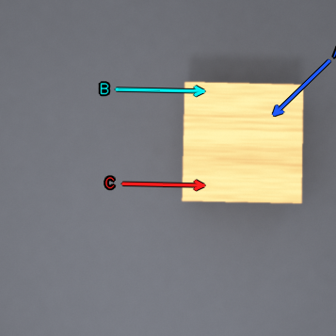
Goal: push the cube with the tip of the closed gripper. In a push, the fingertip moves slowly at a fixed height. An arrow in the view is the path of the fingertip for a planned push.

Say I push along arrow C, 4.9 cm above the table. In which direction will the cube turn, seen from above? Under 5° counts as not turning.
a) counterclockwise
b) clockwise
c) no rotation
a
